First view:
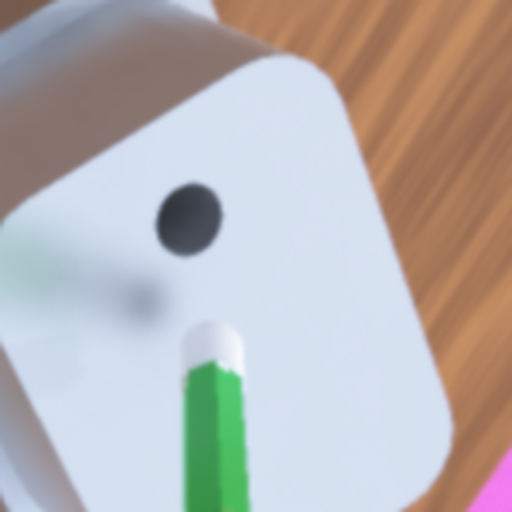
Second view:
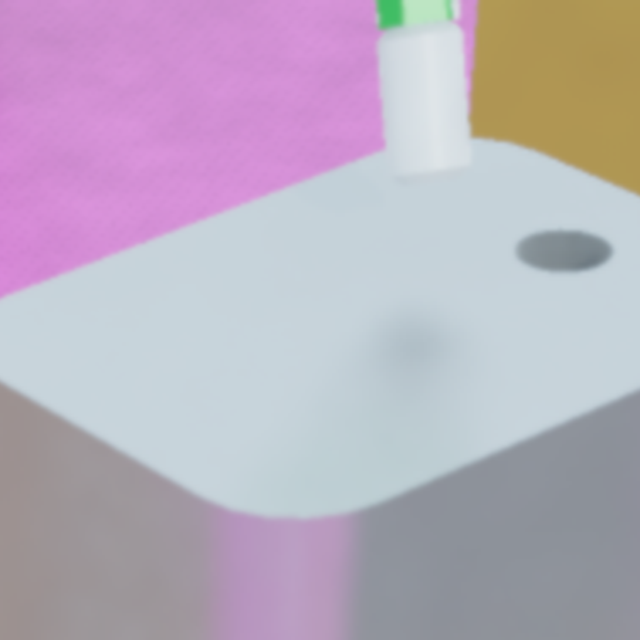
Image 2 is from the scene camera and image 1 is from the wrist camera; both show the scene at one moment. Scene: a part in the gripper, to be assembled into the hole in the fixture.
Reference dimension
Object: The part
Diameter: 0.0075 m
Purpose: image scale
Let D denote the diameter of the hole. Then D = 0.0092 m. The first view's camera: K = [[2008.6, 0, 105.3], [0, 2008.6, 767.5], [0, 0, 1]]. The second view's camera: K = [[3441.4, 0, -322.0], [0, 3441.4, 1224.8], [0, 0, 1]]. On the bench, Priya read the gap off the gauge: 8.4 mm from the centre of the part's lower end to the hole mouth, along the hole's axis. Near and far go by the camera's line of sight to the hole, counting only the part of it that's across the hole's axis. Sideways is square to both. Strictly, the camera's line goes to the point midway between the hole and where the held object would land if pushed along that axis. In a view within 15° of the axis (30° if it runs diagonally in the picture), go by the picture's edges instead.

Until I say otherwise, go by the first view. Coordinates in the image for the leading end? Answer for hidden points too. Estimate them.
(211, 346)

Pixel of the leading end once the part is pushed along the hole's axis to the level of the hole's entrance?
(182, 325)

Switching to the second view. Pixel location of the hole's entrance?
(563, 250)

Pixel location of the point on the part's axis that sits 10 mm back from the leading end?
(421, 68)

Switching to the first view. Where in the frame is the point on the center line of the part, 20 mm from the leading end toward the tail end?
(213, 408)

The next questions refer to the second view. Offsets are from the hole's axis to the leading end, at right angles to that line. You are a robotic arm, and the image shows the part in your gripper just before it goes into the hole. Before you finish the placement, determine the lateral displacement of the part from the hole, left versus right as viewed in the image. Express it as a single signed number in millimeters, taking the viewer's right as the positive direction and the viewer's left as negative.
-12.6 mm

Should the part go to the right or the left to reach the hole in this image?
The right

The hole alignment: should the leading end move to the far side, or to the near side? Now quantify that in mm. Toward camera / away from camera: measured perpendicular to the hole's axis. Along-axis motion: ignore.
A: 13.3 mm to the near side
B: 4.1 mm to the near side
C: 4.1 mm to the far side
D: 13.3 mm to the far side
C

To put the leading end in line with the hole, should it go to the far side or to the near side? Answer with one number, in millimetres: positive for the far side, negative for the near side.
4.1

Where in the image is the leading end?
(430, 181)

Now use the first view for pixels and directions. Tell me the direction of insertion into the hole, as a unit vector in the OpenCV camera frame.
[-0.39, -0.48, 0.78]

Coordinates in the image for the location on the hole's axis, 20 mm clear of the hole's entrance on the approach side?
(263, 267)

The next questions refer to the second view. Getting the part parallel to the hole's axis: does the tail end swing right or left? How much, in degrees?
Right, 9.1°

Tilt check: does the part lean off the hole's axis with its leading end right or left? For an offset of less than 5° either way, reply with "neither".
Right

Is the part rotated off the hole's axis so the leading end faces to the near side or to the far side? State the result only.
Near side

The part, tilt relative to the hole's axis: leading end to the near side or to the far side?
Near side

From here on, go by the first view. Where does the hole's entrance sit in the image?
(189, 220)

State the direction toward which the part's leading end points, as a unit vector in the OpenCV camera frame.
[0.03, -0.53, 0.85]

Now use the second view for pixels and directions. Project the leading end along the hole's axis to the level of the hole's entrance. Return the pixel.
(424, 267)

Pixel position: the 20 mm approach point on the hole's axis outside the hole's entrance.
(584, 42)

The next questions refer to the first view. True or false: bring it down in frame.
False

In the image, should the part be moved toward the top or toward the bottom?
Top
